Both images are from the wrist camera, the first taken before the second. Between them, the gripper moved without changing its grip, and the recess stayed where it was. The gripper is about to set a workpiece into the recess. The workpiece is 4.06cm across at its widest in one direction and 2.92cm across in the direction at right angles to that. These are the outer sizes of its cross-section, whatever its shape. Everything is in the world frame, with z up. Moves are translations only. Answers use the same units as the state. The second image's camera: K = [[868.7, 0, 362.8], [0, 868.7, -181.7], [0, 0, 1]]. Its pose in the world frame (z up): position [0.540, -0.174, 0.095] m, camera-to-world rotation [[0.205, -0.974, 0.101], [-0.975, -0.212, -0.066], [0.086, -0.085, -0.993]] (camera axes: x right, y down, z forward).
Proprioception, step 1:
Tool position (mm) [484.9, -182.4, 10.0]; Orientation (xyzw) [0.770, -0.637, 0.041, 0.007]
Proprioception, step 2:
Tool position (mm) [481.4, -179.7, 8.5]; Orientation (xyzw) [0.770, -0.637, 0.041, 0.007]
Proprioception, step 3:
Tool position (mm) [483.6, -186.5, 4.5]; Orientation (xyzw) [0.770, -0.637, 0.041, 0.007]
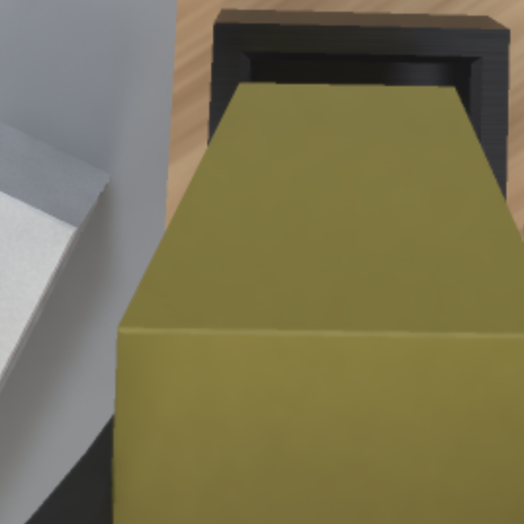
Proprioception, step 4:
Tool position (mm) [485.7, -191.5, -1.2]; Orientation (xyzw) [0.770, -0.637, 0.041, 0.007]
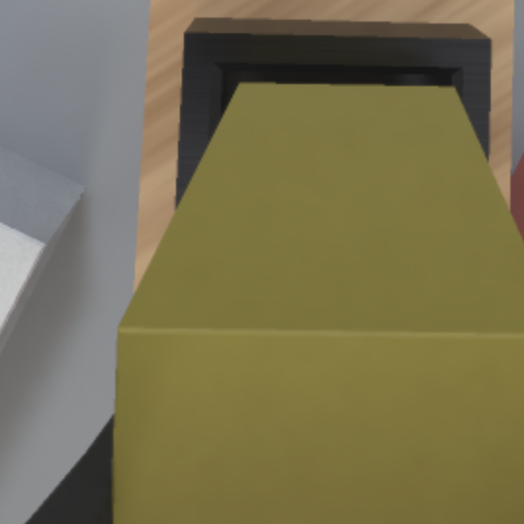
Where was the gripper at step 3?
[483.6, -186.5, 4.5]
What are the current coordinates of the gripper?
[485.7, -191.5, -1.2]
